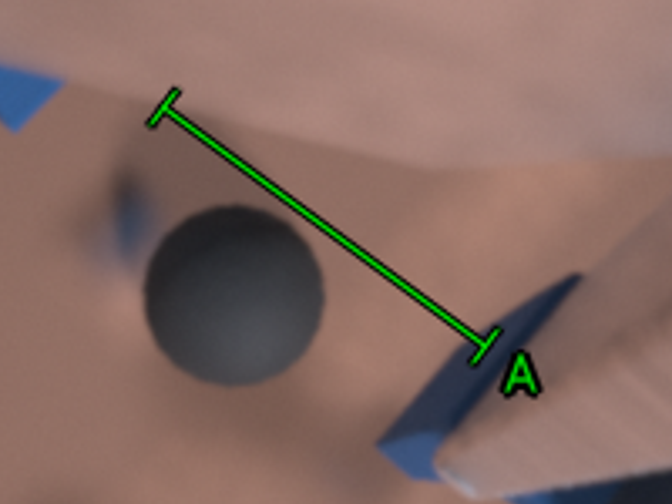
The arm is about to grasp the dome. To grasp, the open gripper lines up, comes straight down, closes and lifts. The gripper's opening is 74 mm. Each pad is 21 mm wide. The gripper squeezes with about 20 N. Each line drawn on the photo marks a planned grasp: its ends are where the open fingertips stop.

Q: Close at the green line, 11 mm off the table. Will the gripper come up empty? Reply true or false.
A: true
